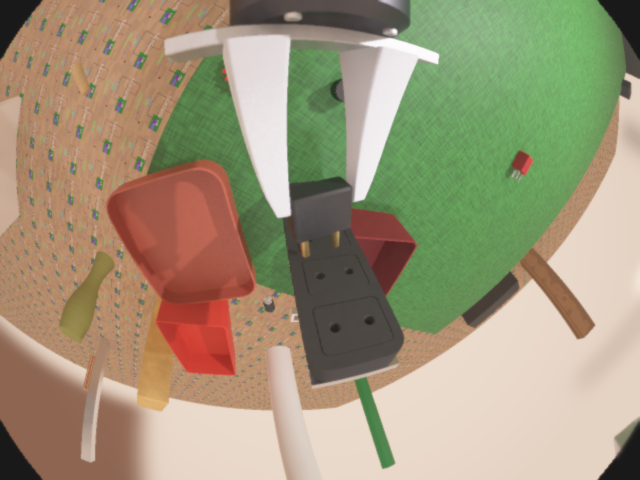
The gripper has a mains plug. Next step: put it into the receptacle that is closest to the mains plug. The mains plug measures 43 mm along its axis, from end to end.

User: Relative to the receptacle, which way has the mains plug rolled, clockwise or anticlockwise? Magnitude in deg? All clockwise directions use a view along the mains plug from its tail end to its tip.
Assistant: Anticlockwise, 11.0 deg
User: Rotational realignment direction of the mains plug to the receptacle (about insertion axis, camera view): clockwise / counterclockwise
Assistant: clockwise
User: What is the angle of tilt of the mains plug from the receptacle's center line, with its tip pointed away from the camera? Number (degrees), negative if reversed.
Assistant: 4.1
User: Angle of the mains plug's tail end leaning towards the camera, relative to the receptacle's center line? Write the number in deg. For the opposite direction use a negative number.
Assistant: 4.1
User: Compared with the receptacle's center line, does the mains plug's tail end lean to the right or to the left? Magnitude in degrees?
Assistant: Left, 2.0 deg
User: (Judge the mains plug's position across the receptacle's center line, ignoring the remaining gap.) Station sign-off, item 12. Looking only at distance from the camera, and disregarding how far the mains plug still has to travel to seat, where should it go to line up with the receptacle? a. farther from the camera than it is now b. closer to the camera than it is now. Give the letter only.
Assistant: b
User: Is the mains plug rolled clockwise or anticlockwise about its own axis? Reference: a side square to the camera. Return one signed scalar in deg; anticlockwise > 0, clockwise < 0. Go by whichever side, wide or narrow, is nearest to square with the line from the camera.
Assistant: 21.2
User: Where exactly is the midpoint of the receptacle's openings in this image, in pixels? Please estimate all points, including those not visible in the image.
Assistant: [334, 273]
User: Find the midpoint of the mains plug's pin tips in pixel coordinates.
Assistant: [321, 250]
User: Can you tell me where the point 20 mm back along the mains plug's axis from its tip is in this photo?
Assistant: [319, 224]
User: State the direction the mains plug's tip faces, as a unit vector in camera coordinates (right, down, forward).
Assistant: [0.04, 0.73, 0.68]
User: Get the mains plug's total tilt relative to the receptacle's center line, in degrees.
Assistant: 4.6 deg
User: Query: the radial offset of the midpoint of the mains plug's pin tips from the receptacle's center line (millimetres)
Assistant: 9.8 mm
